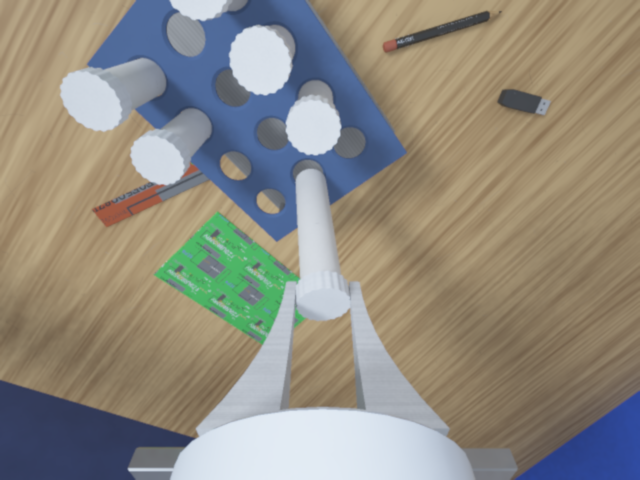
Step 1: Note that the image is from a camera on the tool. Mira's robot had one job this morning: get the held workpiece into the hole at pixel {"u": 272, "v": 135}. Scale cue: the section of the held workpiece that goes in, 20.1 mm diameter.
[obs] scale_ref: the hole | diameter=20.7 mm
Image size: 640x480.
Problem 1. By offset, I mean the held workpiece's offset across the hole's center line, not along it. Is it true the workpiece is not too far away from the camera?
No

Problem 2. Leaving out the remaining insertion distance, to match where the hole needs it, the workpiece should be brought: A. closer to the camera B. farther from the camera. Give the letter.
A

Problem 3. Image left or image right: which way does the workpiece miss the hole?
Image right

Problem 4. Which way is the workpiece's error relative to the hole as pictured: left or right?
Right

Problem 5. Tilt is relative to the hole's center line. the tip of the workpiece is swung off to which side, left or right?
left

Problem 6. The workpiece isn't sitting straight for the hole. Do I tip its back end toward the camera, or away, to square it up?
Toward

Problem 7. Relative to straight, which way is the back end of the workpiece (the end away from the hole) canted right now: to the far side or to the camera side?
Far side
